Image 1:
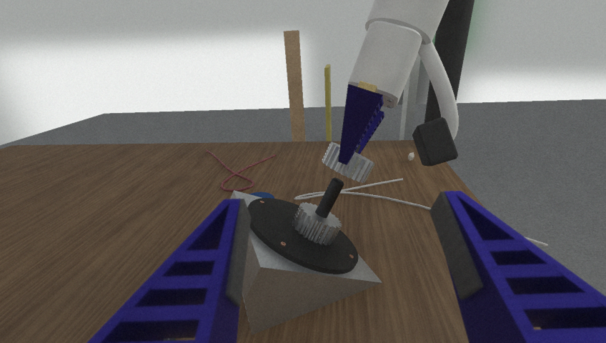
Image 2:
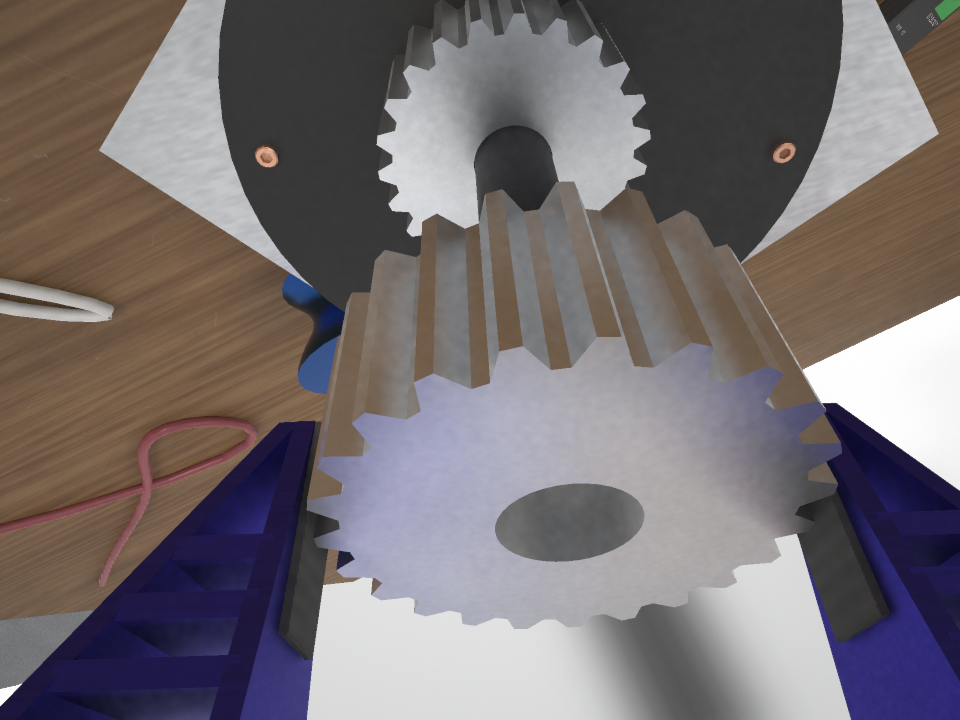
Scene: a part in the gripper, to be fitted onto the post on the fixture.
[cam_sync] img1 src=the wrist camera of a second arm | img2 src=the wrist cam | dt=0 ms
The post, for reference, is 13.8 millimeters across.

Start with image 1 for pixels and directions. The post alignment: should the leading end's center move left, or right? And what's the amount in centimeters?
0.02 cm right

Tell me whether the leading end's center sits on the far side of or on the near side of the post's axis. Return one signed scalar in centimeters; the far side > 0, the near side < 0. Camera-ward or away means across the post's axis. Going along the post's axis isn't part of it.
0.04

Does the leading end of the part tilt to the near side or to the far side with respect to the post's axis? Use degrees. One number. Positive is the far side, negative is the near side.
0
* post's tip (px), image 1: [338, 179]
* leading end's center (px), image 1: [343, 171]
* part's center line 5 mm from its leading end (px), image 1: [345, 166]
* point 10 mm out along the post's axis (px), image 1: [343, 171]
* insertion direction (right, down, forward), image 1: [-0.43, 0.88, 0.20]
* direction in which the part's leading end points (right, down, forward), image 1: [-0.43, 0.88, 0.20]
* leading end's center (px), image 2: [543, 367]
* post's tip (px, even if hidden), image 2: [538, 313]
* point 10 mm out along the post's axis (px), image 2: [547, 367]
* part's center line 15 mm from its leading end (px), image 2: [560, 472]
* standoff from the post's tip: 0.98 cm
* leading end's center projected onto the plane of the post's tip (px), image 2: [535, 314]
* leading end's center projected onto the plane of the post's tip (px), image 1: [338, 179]
